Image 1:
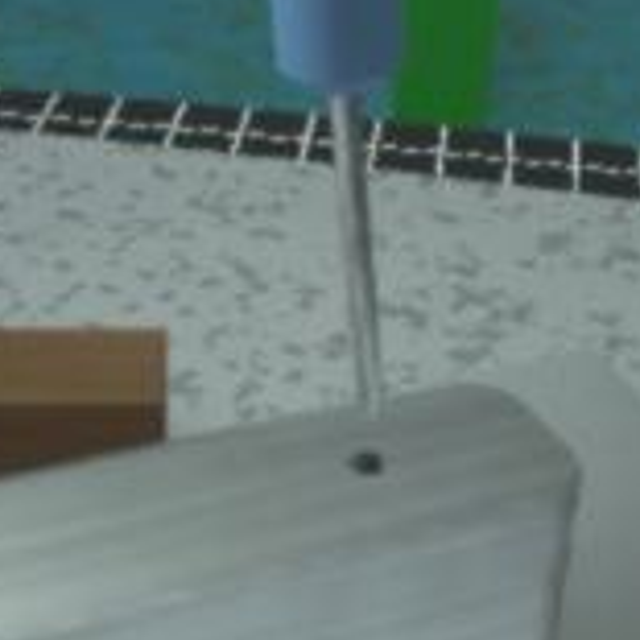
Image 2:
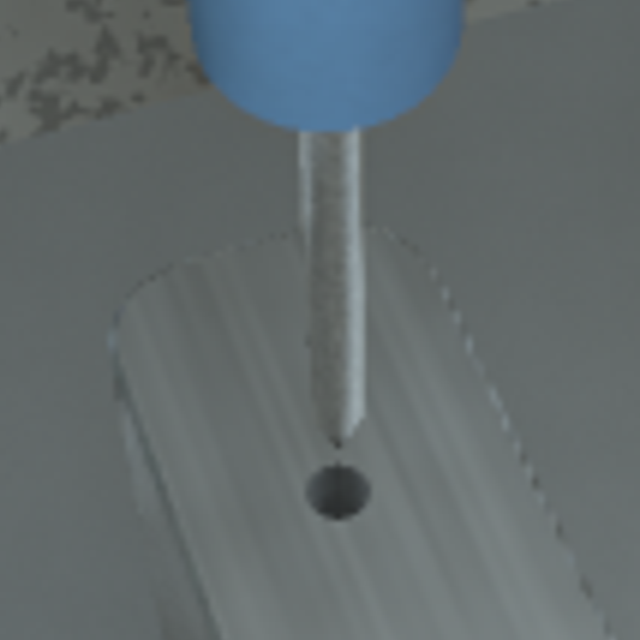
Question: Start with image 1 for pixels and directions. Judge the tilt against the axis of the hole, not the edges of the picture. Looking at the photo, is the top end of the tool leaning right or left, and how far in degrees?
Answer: Left, 8°
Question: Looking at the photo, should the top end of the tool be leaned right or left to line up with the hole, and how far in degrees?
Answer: Right, 8°
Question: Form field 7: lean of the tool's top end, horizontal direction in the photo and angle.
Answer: Left, 8°
